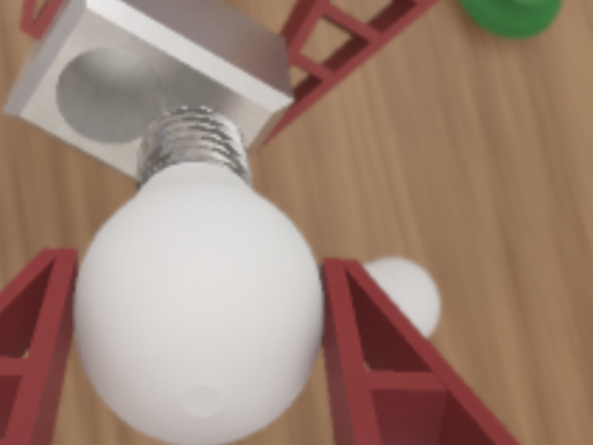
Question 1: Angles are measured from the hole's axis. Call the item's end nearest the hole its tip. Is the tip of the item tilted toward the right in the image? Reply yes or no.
no

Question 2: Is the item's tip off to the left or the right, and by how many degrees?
The left, 3°

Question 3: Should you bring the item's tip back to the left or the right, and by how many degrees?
The right, 3°

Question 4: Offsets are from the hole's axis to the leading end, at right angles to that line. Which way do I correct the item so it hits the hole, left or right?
left

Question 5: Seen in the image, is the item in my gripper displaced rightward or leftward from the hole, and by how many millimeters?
Rightward, 12 mm

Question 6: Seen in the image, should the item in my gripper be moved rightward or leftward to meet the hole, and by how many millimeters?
Leftward, 12 mm

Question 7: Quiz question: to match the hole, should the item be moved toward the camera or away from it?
Toward it

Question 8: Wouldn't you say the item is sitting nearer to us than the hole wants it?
No

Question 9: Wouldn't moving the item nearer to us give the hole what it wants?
Yes
